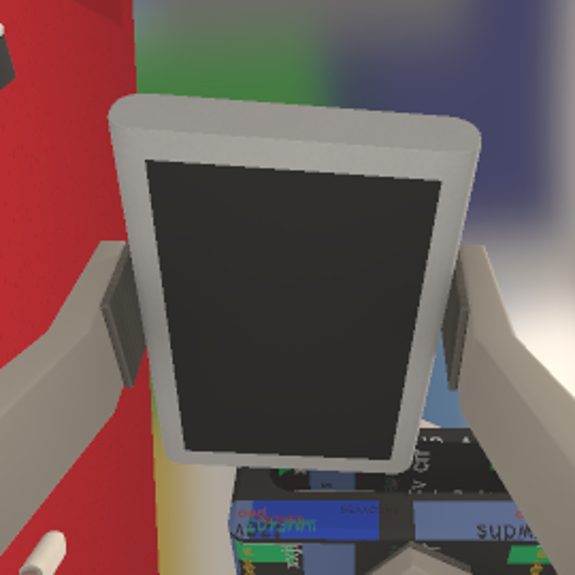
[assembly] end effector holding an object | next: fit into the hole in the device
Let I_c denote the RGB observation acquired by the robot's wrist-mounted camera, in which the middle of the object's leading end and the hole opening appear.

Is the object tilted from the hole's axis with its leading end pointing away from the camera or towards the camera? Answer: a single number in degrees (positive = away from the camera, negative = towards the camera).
+2.6
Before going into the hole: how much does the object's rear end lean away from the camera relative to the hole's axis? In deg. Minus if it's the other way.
-2.6
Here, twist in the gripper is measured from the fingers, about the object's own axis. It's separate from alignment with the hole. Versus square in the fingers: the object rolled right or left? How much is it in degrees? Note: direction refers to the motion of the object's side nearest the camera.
Left, 0.1 deg
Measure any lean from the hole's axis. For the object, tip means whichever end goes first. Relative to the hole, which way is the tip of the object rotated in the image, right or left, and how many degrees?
Left, 3.7 degrees
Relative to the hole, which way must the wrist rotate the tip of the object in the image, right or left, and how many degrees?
Right, 3.7 degrees
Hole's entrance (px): (396, 465)
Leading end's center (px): (290, 447)
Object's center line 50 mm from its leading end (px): (294, 282)
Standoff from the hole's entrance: 7.0 mm
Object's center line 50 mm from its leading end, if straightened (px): (277, 274)
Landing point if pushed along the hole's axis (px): (291, 466)
